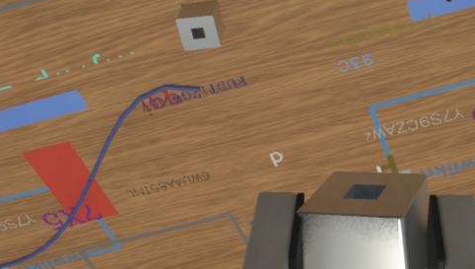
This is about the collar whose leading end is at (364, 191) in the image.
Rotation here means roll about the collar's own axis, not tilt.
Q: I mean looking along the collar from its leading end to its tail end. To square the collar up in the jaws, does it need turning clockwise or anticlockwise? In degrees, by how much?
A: 17.8 degrees anticlockwise
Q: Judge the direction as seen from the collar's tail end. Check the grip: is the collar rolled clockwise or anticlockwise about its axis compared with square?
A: Anticlockwise
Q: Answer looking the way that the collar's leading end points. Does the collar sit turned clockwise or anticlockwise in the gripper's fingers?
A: Anticlockwise
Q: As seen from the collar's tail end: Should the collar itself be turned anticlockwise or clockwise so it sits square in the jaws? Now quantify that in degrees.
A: 17.8 degrees clockwise
